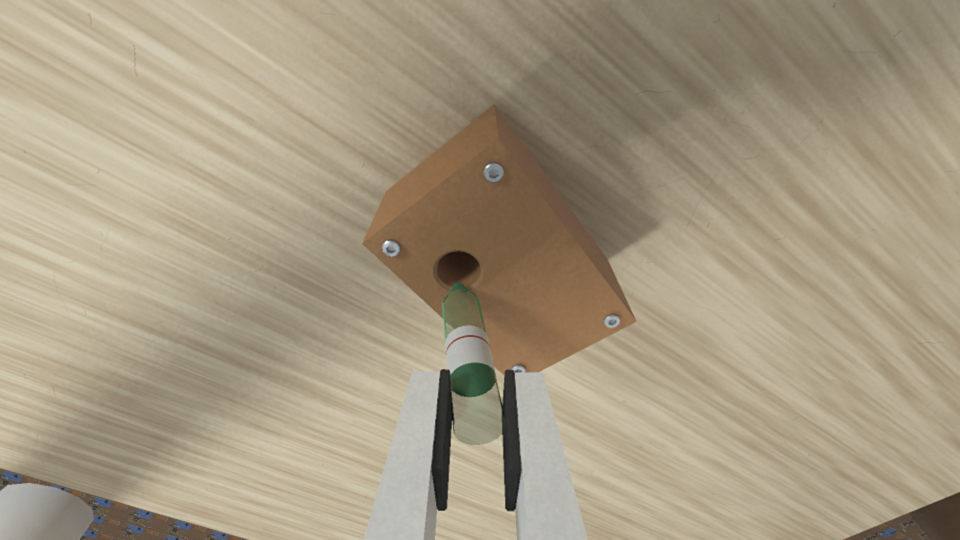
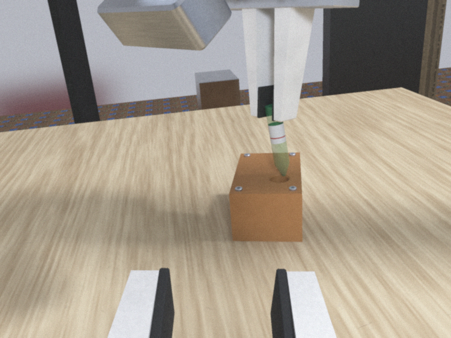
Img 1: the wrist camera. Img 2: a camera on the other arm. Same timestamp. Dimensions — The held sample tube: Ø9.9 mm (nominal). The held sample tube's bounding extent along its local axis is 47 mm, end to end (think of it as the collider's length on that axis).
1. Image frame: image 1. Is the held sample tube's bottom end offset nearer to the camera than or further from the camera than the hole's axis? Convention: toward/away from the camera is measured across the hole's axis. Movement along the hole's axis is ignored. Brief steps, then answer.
Image 1: leading end at (458, 286), hole at (458, 272)
Image 2: leading end at (283, 175), hole at (279, 178)
Let g be the gap along the axis, d the offset away from image 1's camera, and s the offset to the right in image 1
s ≈ 0.2 mm
In image 1 it looks 4.0 mm out along the axis: 0.56 g + 0.83 d = 4.0
In image 2 it looks 1.7 mm out along the axis: 0.91 g + 0.29 d + 0.3 s = 1.7
Solving: g = 0.3 mm, d = 4.6 mm
Final answer: further
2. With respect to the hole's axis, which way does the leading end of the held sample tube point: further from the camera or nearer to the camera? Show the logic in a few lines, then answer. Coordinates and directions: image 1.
If it were straight, the held sample tube would be seen about 36° from end-on
It's seen about 34° from end-on
Its back end leans 36 - 34 = 2° nearer to the camera, so its leading end points further from the camera
Final answer: further
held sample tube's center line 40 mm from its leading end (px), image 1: (475, 396)
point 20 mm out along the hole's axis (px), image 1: (454, 319)
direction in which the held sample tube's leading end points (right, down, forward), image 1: [-0.13, -0.52, 0.85]
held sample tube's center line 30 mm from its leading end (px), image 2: (276, 132)
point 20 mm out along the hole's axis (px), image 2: (278, 149)
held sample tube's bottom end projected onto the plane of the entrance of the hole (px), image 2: (283, 176)
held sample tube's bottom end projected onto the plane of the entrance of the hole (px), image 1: (458, 285)
